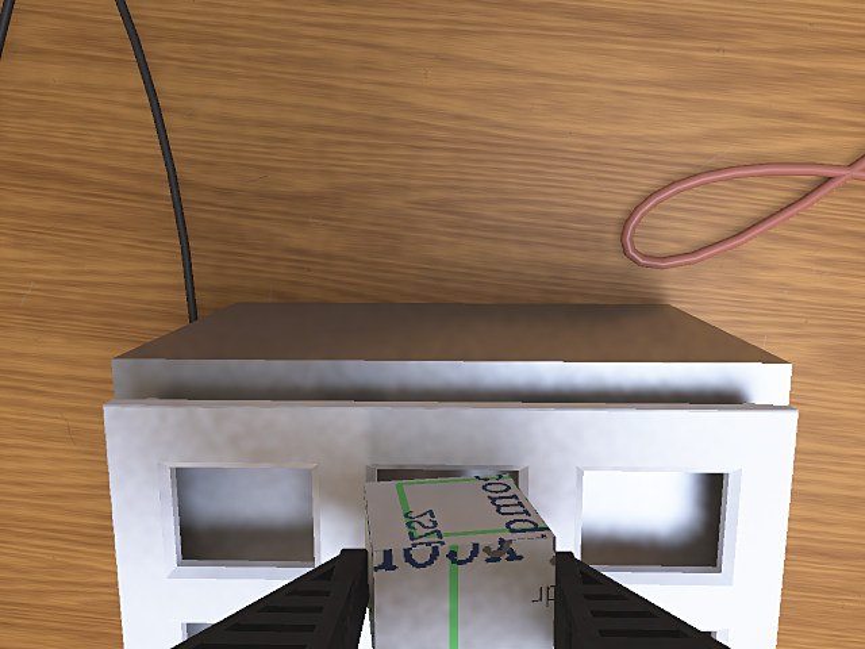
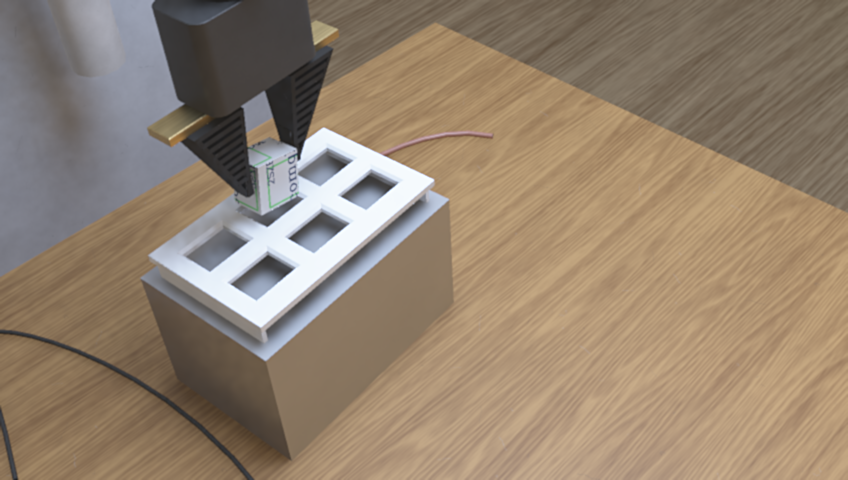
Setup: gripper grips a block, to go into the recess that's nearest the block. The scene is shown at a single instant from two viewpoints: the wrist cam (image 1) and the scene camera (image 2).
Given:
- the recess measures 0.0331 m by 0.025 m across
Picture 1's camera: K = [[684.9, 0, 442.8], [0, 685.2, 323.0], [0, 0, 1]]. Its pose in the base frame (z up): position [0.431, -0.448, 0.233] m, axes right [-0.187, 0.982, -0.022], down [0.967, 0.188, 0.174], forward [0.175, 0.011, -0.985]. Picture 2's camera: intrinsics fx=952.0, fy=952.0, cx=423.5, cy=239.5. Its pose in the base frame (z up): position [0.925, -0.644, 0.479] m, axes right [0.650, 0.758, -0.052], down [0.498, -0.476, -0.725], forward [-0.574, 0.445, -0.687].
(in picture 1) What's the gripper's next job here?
Tilt the block's back end 10° to the left and 4° away from the viewer, pivoting on its leading end. Shift the block 2.0 mm to the right and 0.8 mm away from the viewer. Then slide it straight in.
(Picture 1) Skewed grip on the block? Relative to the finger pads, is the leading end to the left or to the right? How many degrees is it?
left, 11°
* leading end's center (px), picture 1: (437, 530)
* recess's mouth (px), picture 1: (446, 524)
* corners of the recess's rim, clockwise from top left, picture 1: (374, 472), (519, 473), (517, 575), (376, 573)
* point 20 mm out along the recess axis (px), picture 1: (445, 570)
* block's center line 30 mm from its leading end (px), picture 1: (463, 599)
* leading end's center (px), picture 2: (267, 198)
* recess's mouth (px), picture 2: (271, 203)
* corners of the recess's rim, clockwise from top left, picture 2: (239, 209), (276, 182), (303, 196), (266, 225)
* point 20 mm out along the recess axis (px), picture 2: (266, 178)
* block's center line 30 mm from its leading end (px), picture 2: (264, 156)
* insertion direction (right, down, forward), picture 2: [0.05, 0.72, 0.69]
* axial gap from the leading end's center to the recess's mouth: 4.6 mm
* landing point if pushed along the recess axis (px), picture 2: (268, 204)
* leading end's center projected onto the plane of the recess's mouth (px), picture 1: (438, 520)
